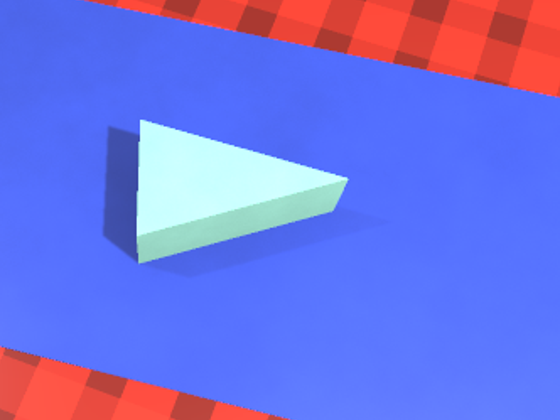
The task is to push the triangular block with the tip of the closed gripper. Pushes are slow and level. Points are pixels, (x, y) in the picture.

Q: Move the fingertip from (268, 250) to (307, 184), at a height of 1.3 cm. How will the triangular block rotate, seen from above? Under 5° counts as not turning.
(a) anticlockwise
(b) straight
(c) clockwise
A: a

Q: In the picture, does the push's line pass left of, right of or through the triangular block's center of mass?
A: Right of it

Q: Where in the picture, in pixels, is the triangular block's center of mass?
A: (206, 193)
